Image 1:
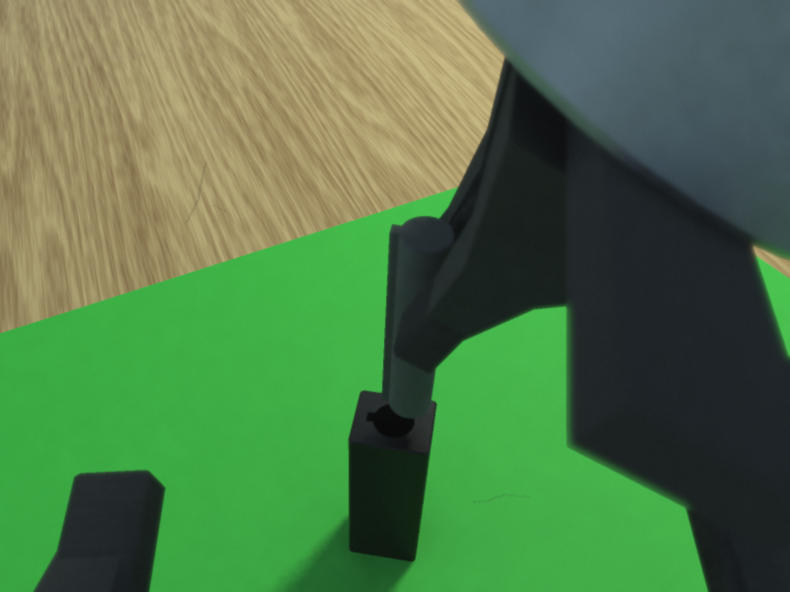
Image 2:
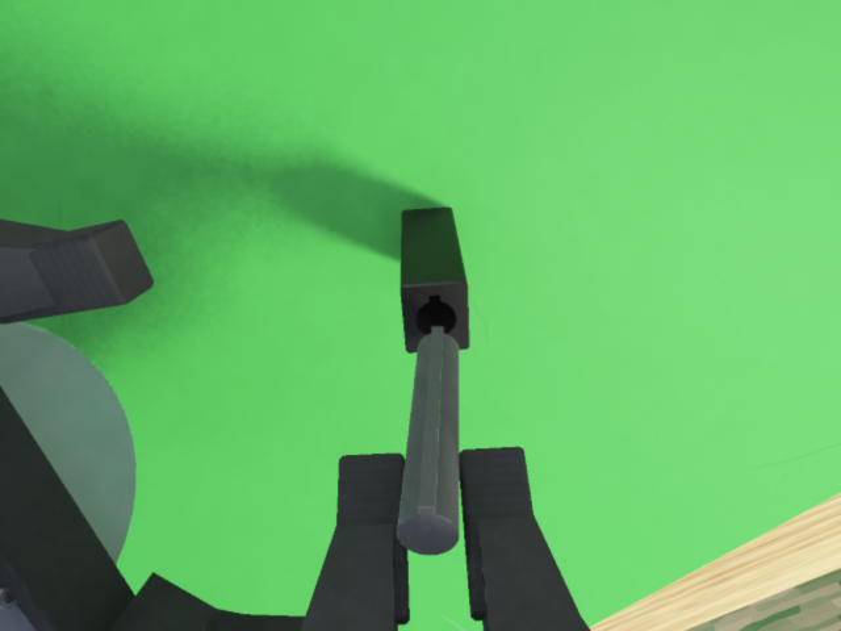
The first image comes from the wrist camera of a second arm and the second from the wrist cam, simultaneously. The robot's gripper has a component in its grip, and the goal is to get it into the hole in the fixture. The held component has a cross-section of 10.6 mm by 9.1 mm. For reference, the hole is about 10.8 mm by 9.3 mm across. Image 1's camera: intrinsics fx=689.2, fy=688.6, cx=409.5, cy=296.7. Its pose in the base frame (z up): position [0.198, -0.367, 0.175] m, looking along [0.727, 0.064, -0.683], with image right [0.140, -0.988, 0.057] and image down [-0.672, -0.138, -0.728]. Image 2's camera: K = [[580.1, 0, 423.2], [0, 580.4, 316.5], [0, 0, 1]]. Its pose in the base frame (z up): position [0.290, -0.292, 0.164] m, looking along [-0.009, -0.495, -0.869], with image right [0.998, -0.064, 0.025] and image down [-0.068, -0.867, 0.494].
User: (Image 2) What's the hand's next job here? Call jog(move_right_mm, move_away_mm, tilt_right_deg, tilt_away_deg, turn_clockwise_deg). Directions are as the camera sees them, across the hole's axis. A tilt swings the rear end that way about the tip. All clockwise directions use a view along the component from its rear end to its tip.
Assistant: jog(0.1, -3.2, 5, -1, -1)
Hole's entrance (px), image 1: x=393, y=420
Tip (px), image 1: x=409, y=400
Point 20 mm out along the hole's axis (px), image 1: x=397, y=360
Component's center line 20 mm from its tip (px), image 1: x=415, y=342
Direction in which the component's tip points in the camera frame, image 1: [-0.06, 0.67, 0.74]
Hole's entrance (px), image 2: x=435, y=319
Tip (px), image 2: x=438, y=349
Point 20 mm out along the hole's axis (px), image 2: x=440, y=369
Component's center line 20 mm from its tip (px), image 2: x=435, y=408
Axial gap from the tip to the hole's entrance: 7.8 mm
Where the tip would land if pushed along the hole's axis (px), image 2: x=436, y=331
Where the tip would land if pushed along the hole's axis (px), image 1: x=407, y=422
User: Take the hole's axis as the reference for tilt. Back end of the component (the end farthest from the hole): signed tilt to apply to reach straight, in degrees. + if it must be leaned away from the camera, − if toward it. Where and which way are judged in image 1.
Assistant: 4.5°
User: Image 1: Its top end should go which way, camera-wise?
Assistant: Away from the camera.
